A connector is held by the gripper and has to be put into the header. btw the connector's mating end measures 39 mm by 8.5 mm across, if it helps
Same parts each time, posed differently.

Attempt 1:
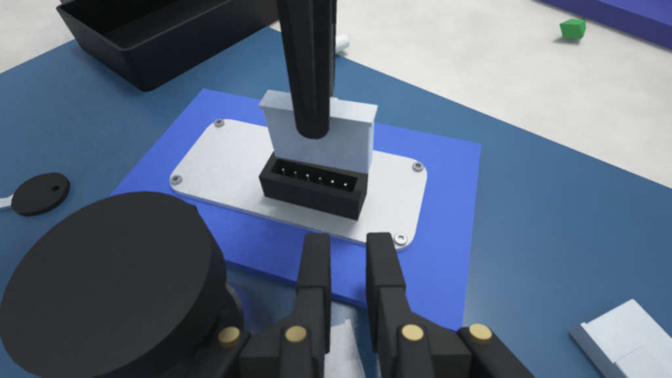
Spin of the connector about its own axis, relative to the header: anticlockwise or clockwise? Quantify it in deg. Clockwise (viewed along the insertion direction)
2° anticlockwise
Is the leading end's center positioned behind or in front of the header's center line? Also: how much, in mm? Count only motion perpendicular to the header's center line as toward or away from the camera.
5.1 mm in front
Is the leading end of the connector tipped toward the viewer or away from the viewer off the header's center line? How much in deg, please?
1° toward
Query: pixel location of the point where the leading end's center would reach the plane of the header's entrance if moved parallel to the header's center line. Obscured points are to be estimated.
(325, 182)

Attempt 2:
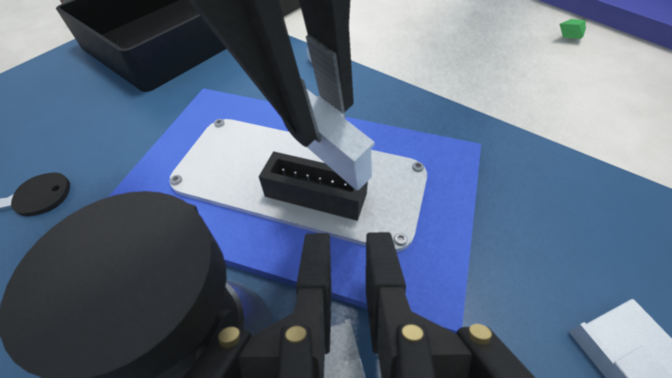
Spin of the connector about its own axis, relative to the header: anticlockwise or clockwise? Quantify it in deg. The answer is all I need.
28° clockwise
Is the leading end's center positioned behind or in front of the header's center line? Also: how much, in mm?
5.7 mm in front
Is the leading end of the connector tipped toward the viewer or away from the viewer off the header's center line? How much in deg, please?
14° away
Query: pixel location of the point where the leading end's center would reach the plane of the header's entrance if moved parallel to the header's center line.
(330, 183)

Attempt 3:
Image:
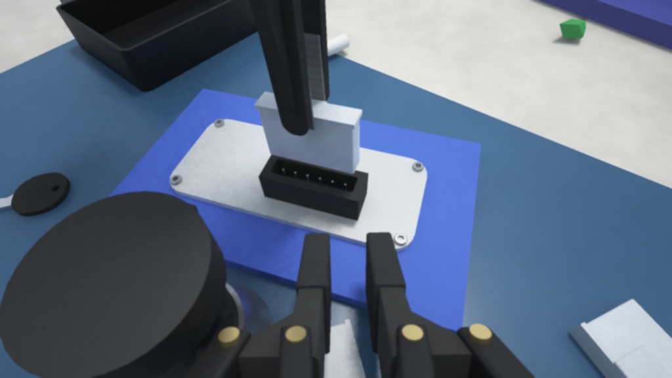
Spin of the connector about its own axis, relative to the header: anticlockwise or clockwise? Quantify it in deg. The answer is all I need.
2° clockwise
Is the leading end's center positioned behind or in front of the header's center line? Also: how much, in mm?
2.2 mm behind
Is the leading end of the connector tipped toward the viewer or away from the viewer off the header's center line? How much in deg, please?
3° toward
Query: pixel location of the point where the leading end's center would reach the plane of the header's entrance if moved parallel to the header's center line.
(315, 170)

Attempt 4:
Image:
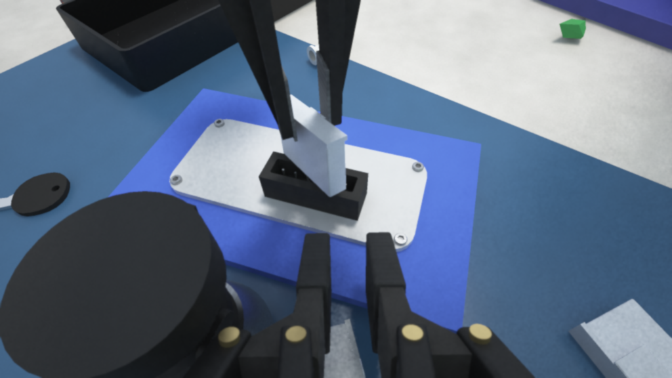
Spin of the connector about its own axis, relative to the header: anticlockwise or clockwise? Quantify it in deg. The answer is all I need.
36° clockwise
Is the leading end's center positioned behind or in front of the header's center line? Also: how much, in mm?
0.0 mm
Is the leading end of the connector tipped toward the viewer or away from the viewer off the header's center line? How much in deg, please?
11° toward
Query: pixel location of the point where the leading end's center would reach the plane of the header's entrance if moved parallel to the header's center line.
(313, 174)

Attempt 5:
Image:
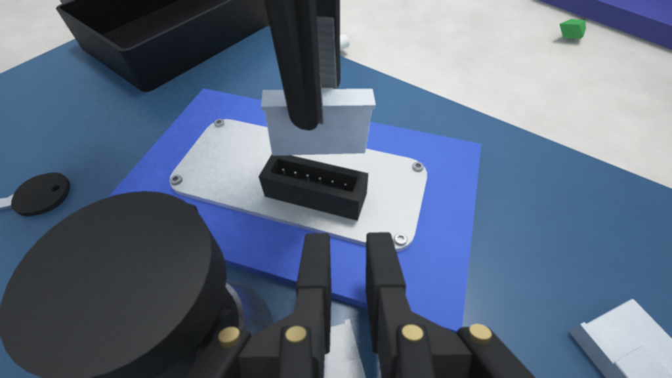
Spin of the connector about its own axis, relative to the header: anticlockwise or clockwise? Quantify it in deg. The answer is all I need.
22° anticlockwise
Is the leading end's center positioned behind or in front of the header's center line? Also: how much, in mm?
2.9 mm behind
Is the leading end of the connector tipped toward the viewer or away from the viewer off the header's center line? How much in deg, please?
2° away
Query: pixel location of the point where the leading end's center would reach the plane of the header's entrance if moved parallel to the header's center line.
(320, 169)
